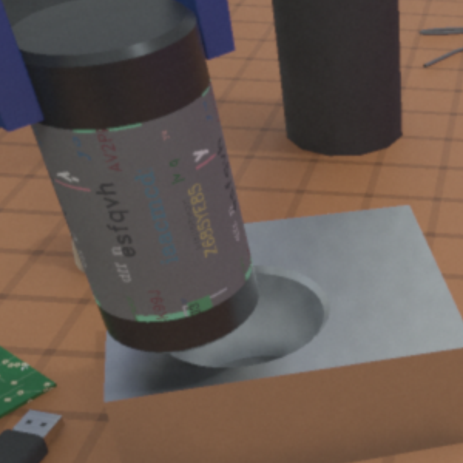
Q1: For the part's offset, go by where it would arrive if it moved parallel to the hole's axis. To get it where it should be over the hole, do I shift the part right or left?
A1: right
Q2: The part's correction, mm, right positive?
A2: 16.9 mm
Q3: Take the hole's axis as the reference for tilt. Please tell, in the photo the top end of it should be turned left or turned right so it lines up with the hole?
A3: right
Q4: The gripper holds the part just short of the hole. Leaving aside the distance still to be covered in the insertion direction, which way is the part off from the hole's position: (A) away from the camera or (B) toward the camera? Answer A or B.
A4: B
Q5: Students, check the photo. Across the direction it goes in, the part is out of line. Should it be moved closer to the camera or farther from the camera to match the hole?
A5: Farther
